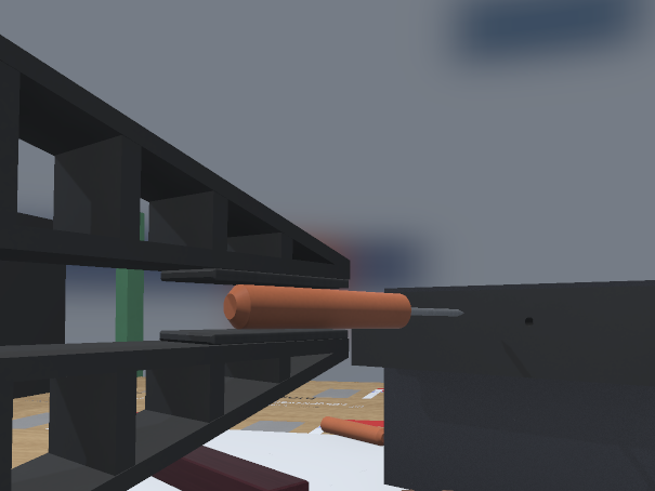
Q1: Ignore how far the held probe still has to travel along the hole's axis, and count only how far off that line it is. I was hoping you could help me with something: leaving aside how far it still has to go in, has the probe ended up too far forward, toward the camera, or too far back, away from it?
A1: back
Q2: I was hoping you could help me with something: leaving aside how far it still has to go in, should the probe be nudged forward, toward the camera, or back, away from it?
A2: forward
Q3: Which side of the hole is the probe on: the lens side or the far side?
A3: the far side
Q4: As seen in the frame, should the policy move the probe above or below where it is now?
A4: Below
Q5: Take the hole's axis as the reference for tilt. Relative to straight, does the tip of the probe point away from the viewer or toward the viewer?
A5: toward
